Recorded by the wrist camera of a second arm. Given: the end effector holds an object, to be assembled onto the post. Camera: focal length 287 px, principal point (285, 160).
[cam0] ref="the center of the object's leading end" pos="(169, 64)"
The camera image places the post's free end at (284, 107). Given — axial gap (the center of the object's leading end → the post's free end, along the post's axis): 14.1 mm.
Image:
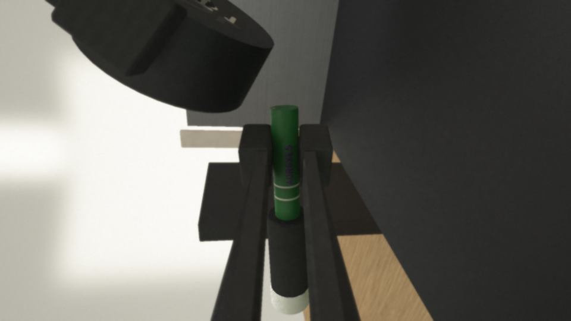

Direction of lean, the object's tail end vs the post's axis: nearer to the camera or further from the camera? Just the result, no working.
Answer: Nearer

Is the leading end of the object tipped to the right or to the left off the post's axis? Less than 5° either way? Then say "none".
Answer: Left

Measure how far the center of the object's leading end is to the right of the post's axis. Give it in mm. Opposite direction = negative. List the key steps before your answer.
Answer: Leading end at (169, 64), post at (284, 107)
Gap along the axis ≈ 14.1 mm
Pushed straight on, it lands at (177, 112)
Its miss has a component of 107.0 px to the left
Scale that way ≈ 3.21 px/mm
Offset = 107.0 / 3.21 = 33.3 mm
=> -33.3

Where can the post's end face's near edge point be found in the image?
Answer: (286, 110)

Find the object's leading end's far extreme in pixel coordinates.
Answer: (187, 45)

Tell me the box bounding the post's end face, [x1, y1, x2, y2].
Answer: [270, 105, 298, 110]

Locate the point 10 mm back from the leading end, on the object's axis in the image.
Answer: (181, 33)

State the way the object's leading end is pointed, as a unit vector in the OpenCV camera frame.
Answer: [-0.52, 0.72, 0.46]

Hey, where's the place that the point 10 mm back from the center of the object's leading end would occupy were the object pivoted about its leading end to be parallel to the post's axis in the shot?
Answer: (163, 27)
